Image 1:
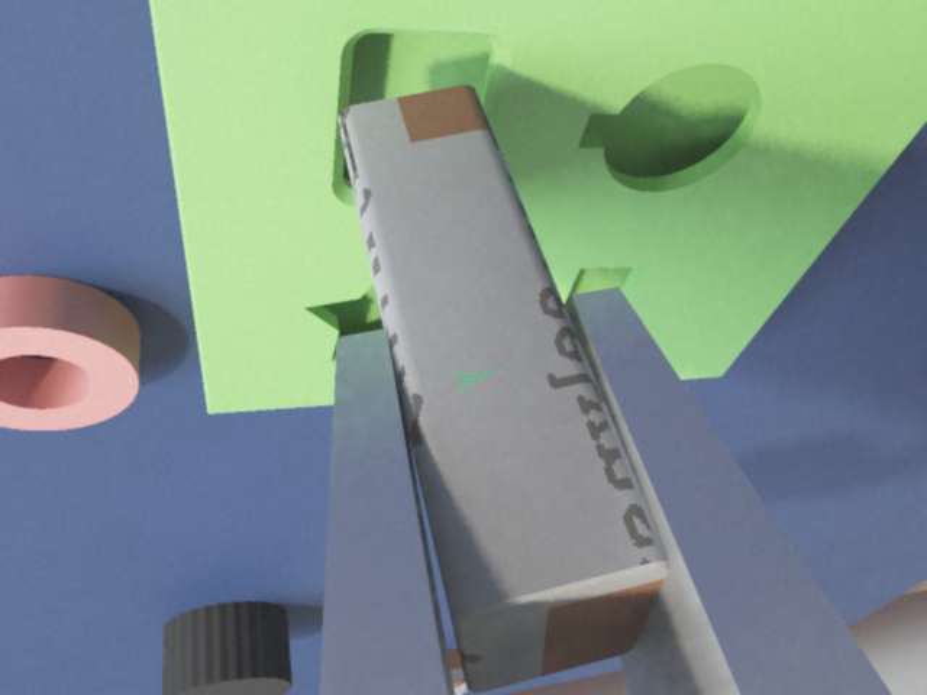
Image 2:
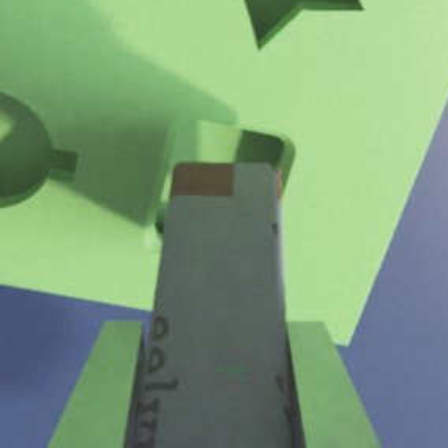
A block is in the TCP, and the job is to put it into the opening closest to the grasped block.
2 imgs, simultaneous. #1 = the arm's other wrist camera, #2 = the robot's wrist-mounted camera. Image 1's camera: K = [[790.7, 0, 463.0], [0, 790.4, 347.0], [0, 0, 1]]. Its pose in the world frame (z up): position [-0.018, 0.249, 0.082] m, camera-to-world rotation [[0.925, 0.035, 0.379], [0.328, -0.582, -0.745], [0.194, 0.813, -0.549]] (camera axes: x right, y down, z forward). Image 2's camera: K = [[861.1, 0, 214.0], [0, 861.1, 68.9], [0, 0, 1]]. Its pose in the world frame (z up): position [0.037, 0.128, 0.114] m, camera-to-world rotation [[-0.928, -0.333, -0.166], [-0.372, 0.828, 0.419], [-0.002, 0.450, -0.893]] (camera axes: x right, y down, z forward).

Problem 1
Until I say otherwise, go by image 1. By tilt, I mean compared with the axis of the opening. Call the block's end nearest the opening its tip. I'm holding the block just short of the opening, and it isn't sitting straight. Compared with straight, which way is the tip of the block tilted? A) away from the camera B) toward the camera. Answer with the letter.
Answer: A

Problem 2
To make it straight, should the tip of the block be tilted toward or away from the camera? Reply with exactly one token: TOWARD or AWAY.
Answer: TOWARD

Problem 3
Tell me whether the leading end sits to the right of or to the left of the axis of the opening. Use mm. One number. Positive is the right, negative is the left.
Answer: -1.2

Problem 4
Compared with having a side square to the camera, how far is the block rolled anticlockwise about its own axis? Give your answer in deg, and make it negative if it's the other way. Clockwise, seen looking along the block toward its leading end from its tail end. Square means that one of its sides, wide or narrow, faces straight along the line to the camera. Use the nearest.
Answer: -8

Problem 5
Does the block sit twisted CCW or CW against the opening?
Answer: It sits twisted 13° CCW.

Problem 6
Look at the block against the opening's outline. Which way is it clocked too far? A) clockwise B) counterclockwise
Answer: B
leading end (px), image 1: (416, 173)
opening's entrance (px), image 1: (416, 127)
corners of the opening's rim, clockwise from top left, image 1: (356, 39), (502, 46), (464, 197), (342, 198)
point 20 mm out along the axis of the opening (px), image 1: (448, 259)
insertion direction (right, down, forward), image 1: [-0.19, -0.81, 0.55]
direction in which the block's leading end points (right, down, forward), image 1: [-0.23, -0.78, 0.58]
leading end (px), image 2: (226, 223)
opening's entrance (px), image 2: (217, 195)
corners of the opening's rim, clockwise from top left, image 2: (181, 121), (289, 143), (250, 264), (150, 245)
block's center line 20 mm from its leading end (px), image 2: (220, 333)
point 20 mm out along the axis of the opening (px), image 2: (217, 290)
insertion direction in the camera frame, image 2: [0.00, -0.45, 0.89]
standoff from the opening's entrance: 6.9 mm
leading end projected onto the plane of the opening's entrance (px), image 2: (225, 194)
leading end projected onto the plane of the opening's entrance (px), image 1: (406, 131)

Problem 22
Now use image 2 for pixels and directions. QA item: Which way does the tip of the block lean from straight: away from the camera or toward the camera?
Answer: The tip leans 2° toward the camera.

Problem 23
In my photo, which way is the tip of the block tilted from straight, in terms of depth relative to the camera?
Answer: Toward the camera
